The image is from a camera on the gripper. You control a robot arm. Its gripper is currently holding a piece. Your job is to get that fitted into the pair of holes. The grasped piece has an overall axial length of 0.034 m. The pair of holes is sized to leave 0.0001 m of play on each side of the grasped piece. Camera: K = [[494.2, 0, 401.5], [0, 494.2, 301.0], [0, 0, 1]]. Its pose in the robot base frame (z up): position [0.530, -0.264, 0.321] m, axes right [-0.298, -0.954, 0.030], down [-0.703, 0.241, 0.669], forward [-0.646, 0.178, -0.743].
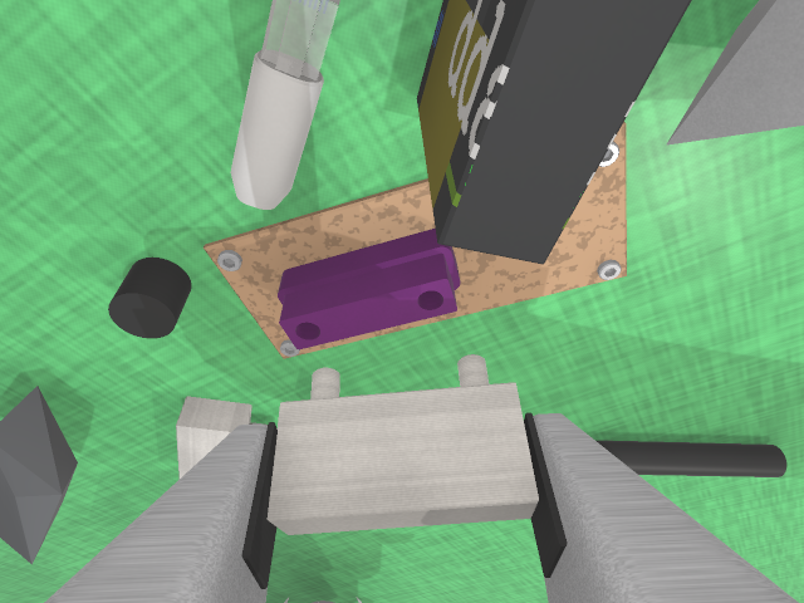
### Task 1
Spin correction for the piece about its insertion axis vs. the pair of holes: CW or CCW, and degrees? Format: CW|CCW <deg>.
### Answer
CCW 11
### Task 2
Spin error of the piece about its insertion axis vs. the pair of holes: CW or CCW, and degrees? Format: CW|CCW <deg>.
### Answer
CW 11
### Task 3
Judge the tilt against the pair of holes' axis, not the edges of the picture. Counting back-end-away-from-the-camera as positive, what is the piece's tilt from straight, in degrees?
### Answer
11 degrees
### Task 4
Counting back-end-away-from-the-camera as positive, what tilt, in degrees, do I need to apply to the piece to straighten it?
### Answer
-11 degrees
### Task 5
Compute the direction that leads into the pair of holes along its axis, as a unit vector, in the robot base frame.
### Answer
[0.00, 0.00, -1.00]
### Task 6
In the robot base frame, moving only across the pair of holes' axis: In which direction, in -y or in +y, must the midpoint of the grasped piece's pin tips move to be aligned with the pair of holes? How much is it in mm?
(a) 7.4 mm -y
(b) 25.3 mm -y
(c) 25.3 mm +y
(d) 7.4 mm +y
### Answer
d
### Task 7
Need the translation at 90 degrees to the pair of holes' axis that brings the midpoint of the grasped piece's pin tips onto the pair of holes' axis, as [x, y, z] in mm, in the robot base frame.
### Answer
[1.5, 7.4, 0.0]
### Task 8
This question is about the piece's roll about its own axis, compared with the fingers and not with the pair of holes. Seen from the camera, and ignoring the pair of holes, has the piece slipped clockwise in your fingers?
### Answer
No
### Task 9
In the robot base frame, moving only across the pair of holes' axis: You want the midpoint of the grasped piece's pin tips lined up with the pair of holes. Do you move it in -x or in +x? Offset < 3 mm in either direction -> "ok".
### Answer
ok
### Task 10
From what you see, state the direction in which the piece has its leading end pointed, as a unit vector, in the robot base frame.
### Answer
[0.19, -0.05, -0.98]
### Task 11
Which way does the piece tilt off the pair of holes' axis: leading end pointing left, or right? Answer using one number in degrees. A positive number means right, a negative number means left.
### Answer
-1
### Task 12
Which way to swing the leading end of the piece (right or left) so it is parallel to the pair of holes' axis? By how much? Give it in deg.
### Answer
Right, 1°
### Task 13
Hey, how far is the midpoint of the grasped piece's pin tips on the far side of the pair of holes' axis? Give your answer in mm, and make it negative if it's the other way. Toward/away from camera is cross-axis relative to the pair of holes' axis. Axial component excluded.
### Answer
-1.0
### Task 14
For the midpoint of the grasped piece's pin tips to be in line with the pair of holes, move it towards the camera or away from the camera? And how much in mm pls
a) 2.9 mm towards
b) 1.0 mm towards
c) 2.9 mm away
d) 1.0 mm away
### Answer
d
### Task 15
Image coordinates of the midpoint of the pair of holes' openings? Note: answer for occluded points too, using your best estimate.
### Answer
(367, 316)
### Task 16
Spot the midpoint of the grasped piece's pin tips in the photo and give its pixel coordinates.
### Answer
(398, 366)
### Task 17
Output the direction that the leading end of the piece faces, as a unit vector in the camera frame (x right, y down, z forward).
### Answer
[-0.04, -0.80, 0.60]
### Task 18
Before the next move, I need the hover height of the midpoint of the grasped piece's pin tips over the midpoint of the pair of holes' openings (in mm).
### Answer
18.0 mm
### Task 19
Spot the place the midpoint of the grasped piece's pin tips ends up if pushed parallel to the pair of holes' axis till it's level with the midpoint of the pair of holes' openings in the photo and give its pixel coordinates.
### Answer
(396, 313)
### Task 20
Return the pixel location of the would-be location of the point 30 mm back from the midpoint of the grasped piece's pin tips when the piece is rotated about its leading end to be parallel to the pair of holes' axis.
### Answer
(402, 488)
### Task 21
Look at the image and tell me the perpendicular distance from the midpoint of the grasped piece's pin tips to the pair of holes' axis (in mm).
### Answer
7.5 mm
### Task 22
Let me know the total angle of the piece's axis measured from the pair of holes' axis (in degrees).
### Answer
11°
